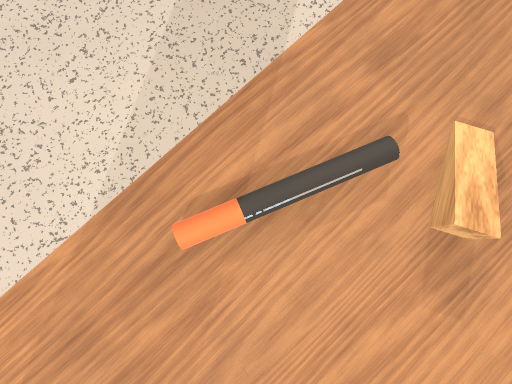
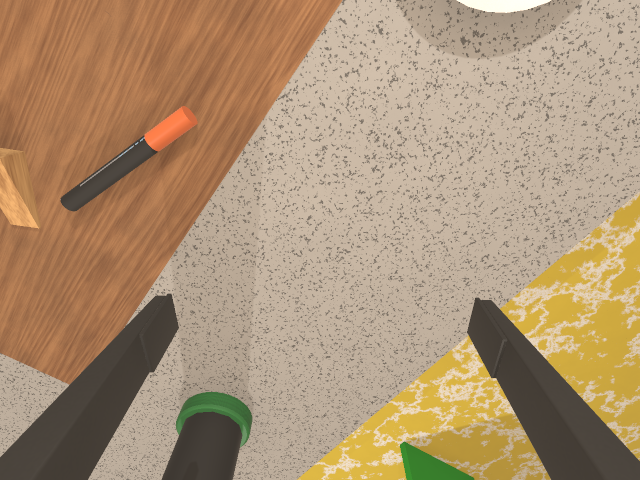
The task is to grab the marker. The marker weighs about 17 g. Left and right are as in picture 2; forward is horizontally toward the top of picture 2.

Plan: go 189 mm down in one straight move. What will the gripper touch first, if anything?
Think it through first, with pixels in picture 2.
Path of the gripper's tip: [322, 312] to [324, 168]
Height above the table: 201 mm to 12 mm
Nothing is in the way.
Answer: Nothing
